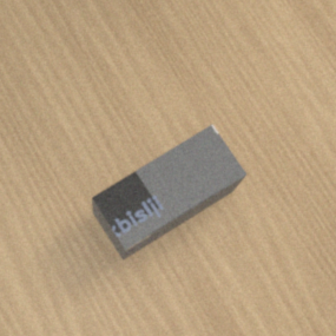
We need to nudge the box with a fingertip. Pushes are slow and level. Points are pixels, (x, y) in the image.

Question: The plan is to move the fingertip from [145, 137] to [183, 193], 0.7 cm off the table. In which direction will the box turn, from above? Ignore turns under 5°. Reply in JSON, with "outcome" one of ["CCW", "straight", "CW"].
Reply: {"outcome": "CW"}
